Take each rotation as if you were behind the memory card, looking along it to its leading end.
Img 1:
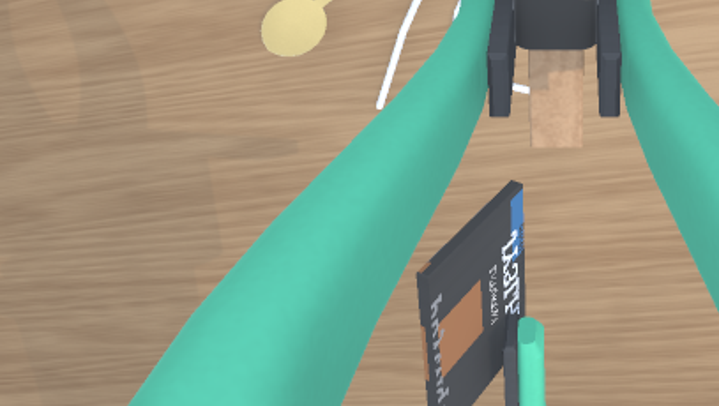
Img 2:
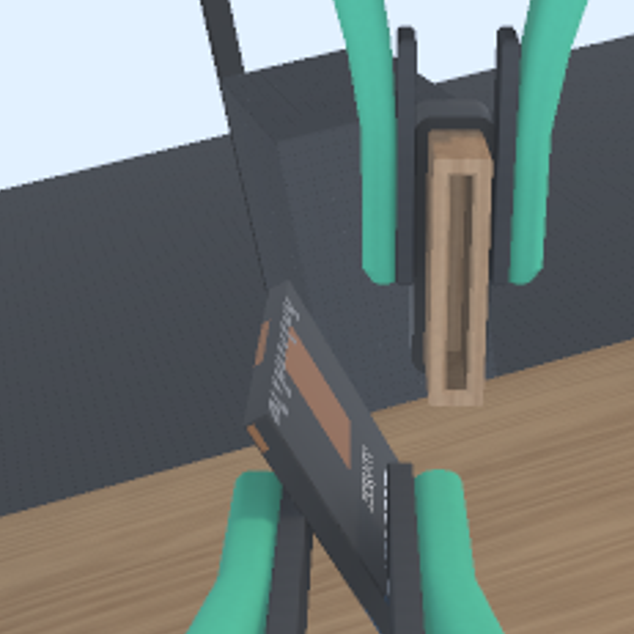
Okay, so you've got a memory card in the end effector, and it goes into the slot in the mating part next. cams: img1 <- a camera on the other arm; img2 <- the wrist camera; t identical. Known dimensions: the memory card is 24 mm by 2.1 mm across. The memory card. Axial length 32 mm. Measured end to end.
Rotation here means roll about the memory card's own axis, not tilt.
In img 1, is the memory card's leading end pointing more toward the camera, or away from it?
toward
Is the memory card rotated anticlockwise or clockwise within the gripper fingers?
anticlockwise
